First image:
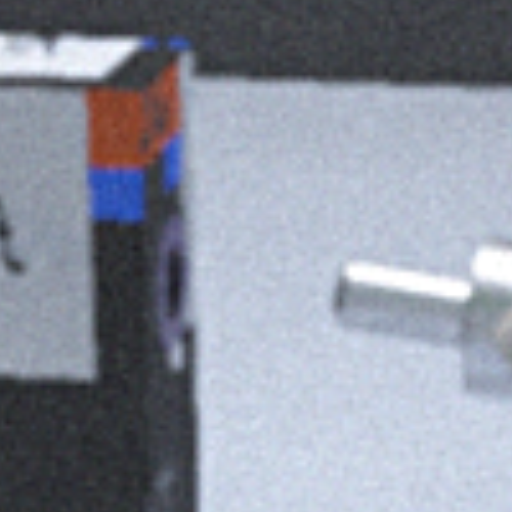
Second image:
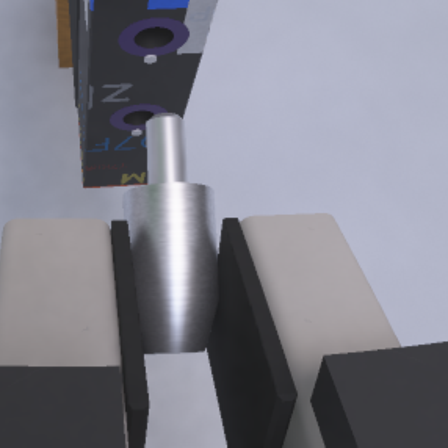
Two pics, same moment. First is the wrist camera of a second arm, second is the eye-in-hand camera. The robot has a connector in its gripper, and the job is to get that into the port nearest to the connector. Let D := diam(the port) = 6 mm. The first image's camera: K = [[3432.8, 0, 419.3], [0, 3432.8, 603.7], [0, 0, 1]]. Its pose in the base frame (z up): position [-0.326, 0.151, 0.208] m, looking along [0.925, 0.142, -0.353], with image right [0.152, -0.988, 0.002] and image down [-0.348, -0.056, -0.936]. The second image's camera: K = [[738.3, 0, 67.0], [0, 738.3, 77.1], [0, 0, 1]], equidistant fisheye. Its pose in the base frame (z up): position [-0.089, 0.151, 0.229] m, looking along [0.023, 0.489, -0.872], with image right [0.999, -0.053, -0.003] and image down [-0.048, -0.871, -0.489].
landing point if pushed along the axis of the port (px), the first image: x=173, y=285
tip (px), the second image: x=165, y=117
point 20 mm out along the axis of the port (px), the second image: x=169, y=162
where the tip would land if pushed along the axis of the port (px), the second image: x=154, y=38
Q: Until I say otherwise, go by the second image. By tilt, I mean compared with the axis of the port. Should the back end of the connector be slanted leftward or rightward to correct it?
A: It should be slanted rightward.
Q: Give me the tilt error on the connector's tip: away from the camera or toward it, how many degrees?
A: Toward the camera, 6°
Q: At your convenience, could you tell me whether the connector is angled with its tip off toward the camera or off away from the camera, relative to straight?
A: Toward
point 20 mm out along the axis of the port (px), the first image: x=427, y=295
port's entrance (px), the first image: x=173, y=284
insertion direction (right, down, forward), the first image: [-0.99, -0.06, 0.14]
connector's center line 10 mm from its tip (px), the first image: x=465, y=315
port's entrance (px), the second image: x=154, y=37
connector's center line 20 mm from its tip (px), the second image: x=170, y=259
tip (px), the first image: x=339, y=292
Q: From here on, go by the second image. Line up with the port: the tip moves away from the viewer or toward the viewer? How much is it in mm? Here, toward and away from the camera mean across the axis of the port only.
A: 0 mm
